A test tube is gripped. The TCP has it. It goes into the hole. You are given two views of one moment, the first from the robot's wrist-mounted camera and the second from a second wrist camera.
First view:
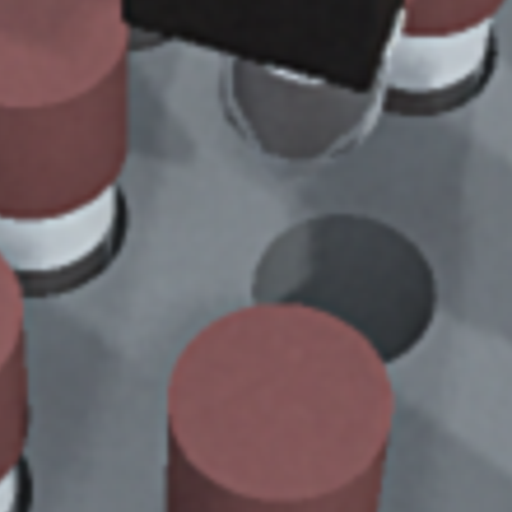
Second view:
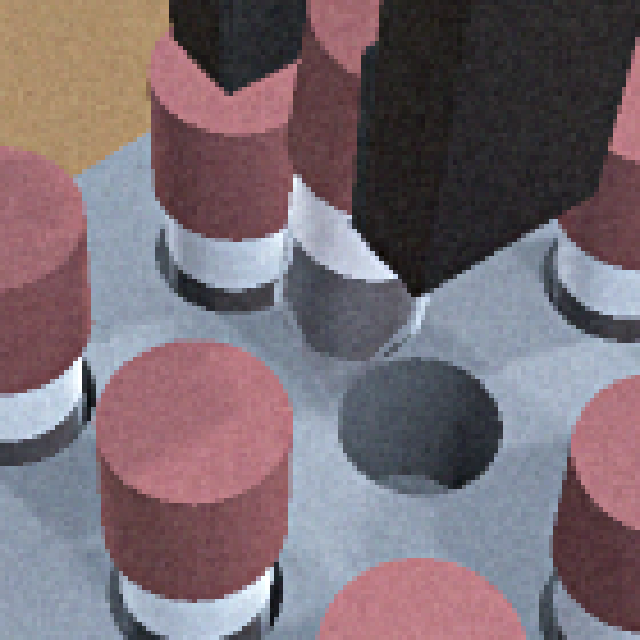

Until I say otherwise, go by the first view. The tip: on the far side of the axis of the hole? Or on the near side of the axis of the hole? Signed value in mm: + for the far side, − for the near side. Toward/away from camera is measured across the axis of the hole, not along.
5
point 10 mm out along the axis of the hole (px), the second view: [428, 353]
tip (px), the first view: [285, 167]

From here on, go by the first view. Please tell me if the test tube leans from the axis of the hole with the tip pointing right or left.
left
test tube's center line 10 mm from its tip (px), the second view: [349, 301]
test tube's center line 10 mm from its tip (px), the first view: [300, 92]
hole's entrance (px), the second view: [419, 425]

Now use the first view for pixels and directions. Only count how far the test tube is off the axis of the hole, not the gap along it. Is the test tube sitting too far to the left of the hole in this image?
Yes

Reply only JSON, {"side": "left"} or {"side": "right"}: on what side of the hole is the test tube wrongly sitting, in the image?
{"side": "left"}
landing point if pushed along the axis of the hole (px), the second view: [328, 428]
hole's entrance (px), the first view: [344, 291]
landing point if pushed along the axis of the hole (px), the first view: [281, 223]
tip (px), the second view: [332, 377]
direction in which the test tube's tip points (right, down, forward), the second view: [-0.15, 0.64, 0.76]
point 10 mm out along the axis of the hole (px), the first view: [353, 213]

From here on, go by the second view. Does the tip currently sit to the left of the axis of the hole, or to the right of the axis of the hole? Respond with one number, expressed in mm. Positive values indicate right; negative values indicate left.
-7

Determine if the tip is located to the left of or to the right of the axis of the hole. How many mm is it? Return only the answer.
7 mm left
